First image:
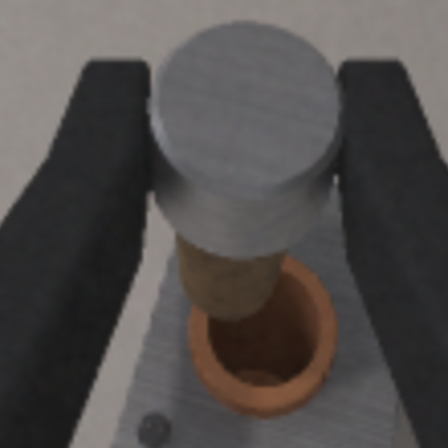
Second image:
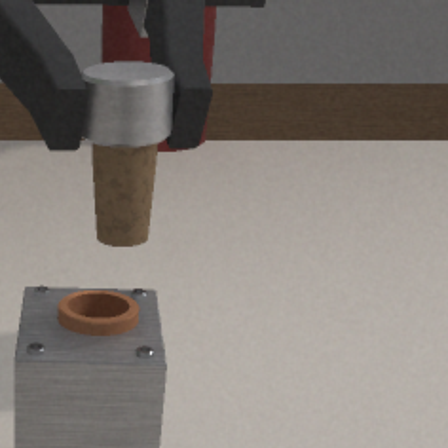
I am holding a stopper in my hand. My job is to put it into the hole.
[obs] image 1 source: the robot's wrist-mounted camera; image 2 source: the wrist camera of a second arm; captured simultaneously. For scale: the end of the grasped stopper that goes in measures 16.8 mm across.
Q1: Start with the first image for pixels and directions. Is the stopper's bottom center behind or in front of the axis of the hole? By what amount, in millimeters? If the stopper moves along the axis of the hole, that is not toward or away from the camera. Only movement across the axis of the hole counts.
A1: 0.7 mm in front

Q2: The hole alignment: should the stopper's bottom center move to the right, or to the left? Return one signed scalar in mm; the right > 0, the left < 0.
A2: 5.9

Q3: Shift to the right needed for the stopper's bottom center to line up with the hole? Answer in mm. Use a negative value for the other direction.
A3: 5.9

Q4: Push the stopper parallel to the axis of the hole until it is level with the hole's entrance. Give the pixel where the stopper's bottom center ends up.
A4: (225, 325)

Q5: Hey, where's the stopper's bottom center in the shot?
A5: (228, 268)

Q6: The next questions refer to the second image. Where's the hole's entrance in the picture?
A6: (98, 305)

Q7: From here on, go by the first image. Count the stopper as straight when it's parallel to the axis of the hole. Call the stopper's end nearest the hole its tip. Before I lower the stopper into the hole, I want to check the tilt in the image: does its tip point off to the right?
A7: No

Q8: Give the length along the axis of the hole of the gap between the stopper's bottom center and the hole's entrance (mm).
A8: 19.2

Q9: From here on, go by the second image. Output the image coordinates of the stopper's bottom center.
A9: (122, 237)

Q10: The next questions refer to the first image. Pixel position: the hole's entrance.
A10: (263, 324)

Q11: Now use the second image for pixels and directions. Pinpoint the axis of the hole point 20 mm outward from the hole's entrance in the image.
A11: (101, 236)

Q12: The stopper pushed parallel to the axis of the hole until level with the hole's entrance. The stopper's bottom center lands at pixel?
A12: (118, 303)

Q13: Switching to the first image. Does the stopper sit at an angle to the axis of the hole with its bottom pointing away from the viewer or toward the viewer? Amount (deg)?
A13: 1° toward

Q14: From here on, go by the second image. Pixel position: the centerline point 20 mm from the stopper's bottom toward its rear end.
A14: (124, 163)

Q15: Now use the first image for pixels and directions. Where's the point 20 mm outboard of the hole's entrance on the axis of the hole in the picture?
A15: (270, 264)

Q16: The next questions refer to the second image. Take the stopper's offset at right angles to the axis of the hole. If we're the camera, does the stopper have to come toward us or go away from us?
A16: toward us

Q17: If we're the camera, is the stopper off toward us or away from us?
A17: away from us
